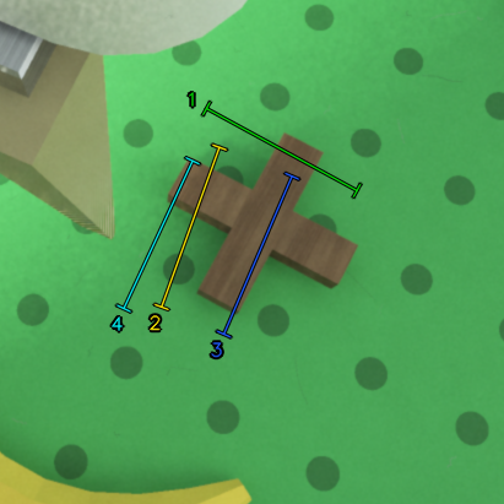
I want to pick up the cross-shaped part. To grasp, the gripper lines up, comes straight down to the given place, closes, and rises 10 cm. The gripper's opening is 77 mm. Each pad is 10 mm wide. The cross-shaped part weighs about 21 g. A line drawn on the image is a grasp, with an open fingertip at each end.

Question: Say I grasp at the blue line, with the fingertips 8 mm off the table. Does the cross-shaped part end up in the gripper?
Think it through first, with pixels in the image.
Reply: Open fingertips: (223, 334) and (292, 176)
Way in: a finger hits the cross-shaped part at (284, 169).
Answer: No
